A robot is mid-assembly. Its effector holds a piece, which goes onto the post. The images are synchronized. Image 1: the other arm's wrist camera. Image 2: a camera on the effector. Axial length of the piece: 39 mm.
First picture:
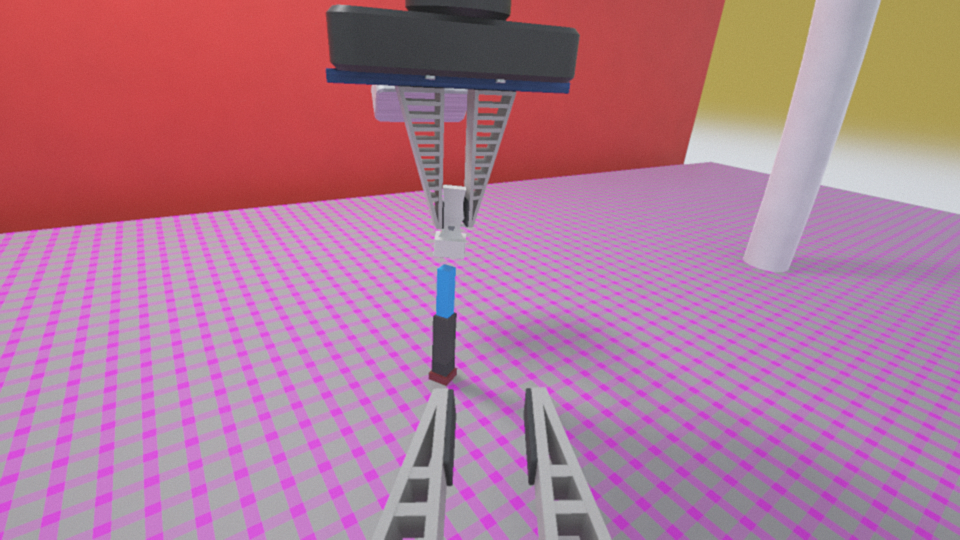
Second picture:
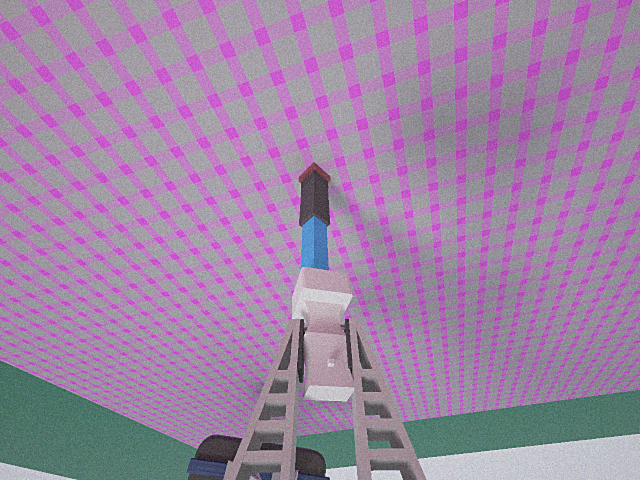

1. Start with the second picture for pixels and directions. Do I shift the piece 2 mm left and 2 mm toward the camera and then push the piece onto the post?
Not yet. That move goes the wrong way. Tilt the piece's back end 3° left and 3° away from the camera, pivoting on its leading end. Roll it 29° clockwise, as seen from its back end. Move the piece 2 mm left and 2 mm away from the camera. Then push it straight on.
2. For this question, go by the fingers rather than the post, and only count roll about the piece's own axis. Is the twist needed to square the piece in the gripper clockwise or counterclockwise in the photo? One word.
counterclockwise
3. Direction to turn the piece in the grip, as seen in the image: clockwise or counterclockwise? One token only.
counterclockwise
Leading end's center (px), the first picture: (449, 253)
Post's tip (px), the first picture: (446, 267)
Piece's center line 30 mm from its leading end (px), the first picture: (453, 203)
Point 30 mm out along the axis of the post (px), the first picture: (448, 219)
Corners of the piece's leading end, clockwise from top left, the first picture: (435, 247), (464, 249), (464, 259), (433, 256)
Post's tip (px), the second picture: (314, 273)
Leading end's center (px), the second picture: (319, 286)
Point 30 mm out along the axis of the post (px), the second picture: (314, 341)
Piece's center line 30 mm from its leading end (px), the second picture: (326, 361)
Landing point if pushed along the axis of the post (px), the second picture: (319, 269)
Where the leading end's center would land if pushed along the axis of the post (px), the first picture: (448, 266)
